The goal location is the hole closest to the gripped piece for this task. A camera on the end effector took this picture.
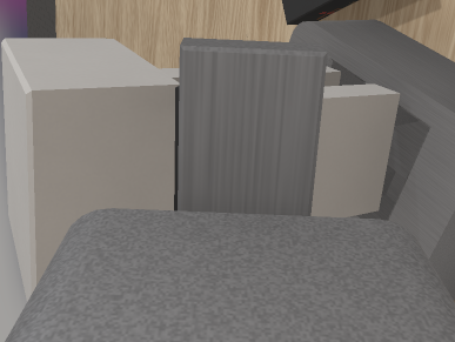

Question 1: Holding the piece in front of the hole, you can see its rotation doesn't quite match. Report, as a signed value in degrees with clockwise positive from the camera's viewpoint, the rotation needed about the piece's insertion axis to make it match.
+14 degrees
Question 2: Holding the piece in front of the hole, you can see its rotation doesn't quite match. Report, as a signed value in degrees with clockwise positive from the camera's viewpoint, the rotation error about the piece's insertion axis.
-14 degrees
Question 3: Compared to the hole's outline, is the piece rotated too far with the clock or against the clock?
against
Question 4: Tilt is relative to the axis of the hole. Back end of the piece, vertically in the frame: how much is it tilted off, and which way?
4°, up
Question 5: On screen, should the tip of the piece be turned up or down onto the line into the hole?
up
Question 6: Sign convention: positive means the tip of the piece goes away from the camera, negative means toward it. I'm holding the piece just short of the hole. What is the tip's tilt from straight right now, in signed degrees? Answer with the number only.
-4
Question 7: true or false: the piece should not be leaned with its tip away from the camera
false
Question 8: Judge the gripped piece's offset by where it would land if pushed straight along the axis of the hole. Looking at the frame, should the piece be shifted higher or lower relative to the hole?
Lower
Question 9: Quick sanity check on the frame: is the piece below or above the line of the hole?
Above
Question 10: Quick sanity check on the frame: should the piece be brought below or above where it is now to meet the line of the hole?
Below
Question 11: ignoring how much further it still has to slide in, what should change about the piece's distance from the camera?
make it farther
